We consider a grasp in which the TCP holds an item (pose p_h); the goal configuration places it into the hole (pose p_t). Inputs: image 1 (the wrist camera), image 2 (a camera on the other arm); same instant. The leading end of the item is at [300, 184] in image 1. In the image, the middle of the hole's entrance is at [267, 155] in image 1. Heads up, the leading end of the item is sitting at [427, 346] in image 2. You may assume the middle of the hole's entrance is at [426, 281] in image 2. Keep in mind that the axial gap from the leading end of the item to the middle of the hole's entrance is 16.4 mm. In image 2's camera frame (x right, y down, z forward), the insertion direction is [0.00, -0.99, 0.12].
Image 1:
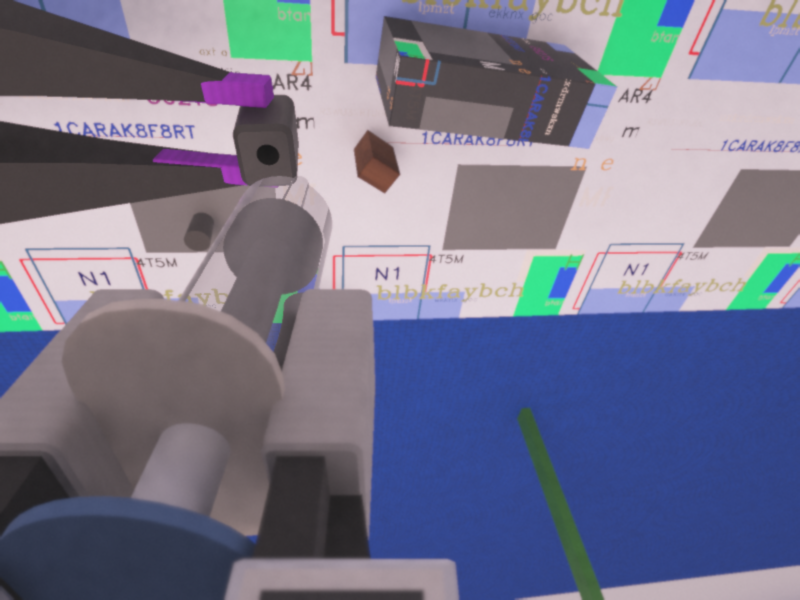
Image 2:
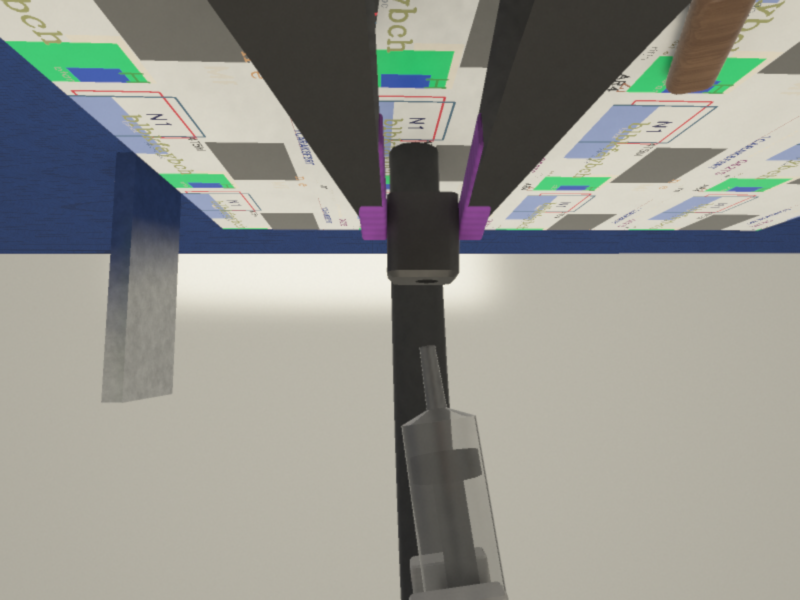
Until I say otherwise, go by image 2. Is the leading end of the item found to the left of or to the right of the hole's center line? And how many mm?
0.0 mm
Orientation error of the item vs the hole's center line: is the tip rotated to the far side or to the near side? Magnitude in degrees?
7° to the far side
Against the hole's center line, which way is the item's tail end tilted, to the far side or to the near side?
near side
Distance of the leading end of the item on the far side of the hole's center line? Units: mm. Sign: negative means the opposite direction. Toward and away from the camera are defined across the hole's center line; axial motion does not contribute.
8.7
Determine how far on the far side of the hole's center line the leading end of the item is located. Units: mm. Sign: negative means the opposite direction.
8.7
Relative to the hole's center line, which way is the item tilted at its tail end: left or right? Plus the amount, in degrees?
8° right
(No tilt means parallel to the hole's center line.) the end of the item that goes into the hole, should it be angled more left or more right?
right
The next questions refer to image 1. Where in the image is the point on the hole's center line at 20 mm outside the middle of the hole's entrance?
[262, 195]
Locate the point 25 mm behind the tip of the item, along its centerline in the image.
[280, 233]
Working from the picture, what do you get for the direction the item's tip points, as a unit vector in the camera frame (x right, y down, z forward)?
[0.00, -0.58, 0.81]
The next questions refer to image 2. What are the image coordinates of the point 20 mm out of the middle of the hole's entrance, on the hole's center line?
[427, 360]
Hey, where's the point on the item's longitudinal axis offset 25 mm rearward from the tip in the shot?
[442, 443]
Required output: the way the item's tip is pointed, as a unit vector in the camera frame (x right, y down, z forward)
[-0.14, -0.96, 0.24]
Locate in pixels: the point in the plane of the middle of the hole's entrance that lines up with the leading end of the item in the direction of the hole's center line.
[426, 286]
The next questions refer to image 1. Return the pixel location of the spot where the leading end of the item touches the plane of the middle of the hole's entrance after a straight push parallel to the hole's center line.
[301, 152]
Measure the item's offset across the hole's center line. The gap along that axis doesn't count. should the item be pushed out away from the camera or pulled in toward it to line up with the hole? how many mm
pushed out away from the camera, 2.2 mm
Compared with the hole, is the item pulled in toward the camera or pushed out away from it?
Pulled in
